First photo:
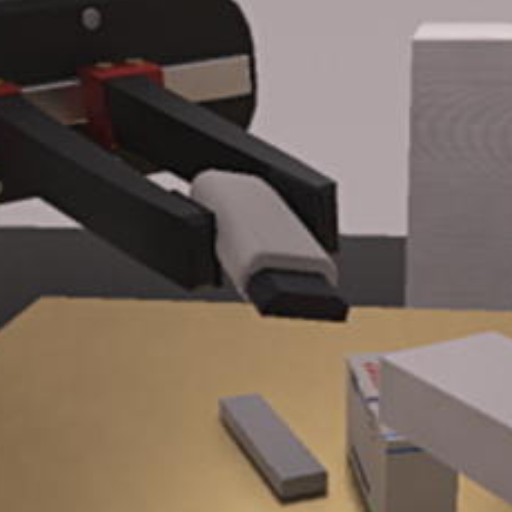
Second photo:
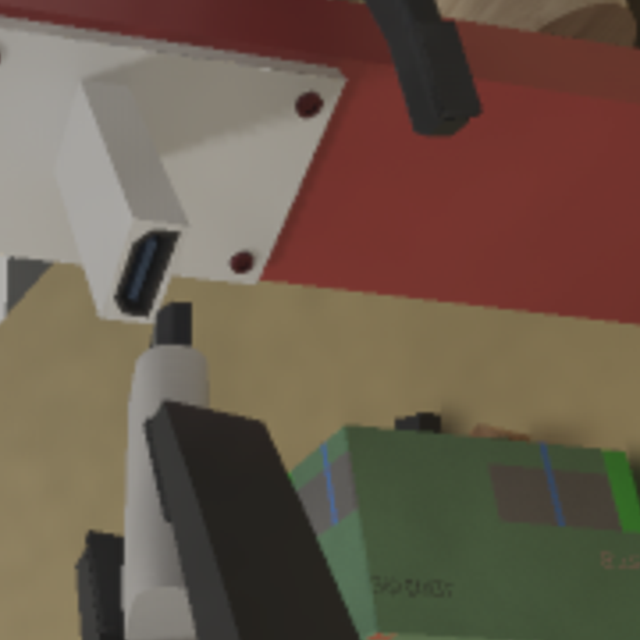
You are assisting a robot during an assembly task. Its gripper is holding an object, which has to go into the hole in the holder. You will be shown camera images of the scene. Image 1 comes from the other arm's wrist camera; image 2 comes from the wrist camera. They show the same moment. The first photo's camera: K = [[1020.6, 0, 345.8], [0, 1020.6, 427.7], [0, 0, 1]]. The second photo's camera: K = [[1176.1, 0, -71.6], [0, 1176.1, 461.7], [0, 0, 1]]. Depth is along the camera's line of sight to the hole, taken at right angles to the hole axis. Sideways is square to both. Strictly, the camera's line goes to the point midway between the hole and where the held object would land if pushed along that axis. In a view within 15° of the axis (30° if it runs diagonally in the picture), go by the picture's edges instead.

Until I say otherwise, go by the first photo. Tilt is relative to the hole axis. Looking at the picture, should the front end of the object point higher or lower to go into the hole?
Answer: higher

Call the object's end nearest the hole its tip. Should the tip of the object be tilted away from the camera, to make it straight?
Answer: Yes

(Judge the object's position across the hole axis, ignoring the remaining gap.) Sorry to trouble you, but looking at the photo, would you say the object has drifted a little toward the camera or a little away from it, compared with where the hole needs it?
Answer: toward

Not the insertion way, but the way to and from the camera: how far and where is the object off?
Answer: 6.9 mm too close to the camera

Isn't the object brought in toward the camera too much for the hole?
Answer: Yes
